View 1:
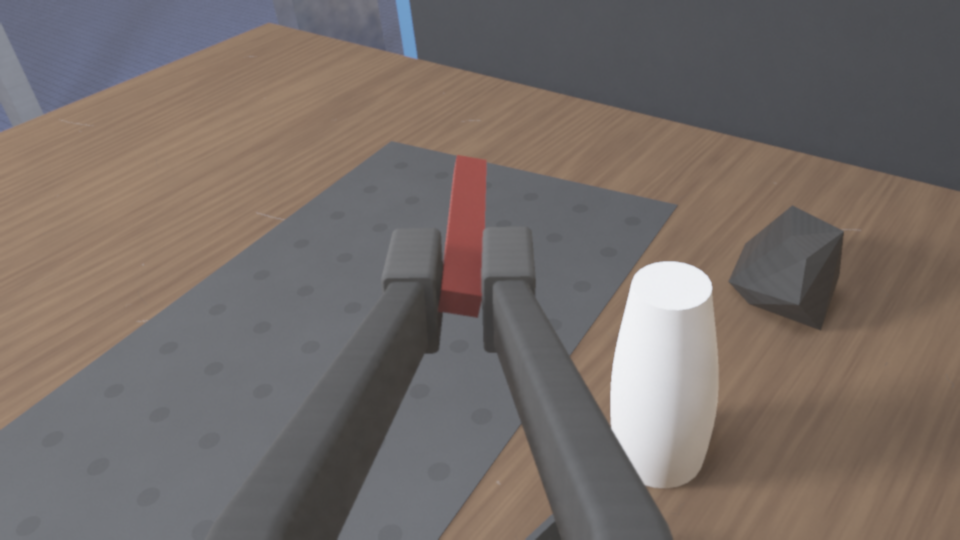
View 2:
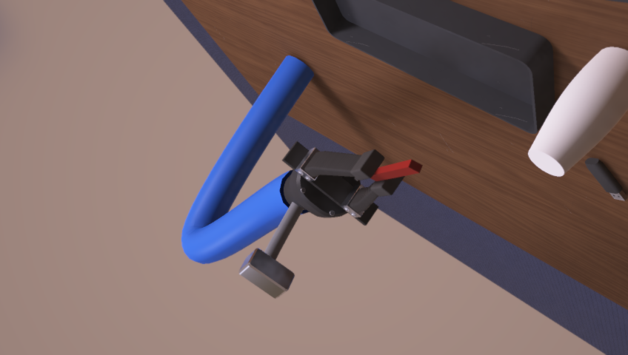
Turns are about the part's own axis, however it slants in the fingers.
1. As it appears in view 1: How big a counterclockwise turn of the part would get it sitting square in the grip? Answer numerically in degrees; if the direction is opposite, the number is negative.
11.7
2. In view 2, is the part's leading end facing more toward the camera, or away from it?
toward
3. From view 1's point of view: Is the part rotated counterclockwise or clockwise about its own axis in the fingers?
clockwise
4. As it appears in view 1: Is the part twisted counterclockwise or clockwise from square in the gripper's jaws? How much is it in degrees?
clockwise, 11.7 deg
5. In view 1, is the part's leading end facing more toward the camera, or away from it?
away
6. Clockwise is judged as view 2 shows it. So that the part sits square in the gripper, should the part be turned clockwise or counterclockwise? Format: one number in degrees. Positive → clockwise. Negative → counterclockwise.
11.7
